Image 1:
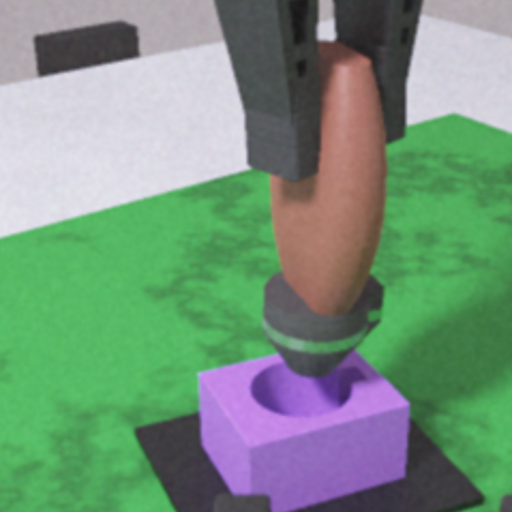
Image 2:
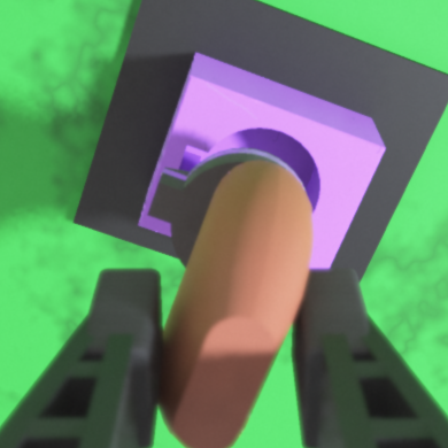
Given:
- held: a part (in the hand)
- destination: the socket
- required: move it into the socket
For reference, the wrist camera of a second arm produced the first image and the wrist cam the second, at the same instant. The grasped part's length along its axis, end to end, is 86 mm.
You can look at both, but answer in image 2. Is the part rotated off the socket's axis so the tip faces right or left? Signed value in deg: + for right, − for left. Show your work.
Tip at x=244, y=196
50 mm back along its center line: x=234, y=283
If it were straight, that would be at x=243, y=297
The difference has a component of 8.4 px left
At about 5.82 px/mm, that's 8.4 / 5.82 = 1.4 mm
Its rear end leans asin(1.4 / 50) = 2° that way, so its tip points right
Answer: 2

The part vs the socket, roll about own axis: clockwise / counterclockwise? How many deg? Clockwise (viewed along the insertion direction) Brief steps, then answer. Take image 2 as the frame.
Across its tip, its midline runs from x=211, y=184 to x=276, y=207
Matched to the socket, that would run from x=211, y=184 to x=276, y=208
So it's rolled about 0°
Answer: 0°

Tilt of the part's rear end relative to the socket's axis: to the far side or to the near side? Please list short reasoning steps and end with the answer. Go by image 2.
If it were straight, the part would be seen about 20° from end-on
It's seen about 17° from end-on
Its rear end leans 20 - 17 = 3° to the near side, so its tip points to the far side
Answer: Near side
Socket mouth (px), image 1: x=301, y=387
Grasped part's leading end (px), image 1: x=310, y=364
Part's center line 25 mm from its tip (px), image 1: x=317, y=284
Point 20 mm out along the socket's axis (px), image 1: x=301, y=324
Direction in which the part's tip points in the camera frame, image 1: [-0.05, 0.86, 0.50]
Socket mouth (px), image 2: x=258, y=188
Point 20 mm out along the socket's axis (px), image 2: x=259, y=220
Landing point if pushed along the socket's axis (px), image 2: x=244, y=186
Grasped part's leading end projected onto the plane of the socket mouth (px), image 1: x=310, y=383

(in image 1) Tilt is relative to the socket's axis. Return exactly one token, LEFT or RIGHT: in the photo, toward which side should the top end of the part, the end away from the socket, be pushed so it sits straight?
LEFT
